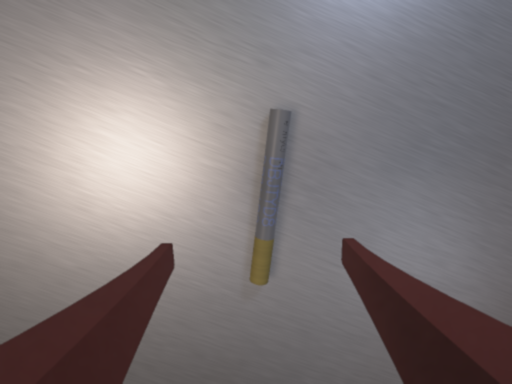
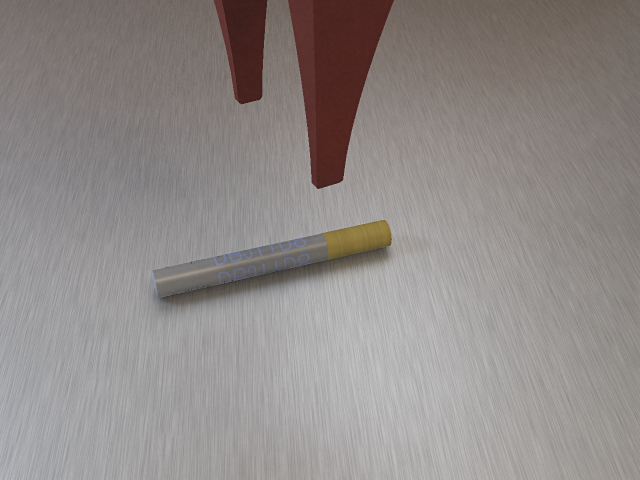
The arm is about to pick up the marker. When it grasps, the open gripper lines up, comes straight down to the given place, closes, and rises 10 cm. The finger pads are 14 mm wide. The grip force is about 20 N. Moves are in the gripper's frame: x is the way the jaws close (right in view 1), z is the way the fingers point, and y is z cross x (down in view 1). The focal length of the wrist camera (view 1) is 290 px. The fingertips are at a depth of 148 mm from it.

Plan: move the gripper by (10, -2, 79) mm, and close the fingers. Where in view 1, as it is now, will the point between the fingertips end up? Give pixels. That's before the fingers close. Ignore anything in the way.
(268, 204)

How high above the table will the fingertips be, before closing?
14 mm

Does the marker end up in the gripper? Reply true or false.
false
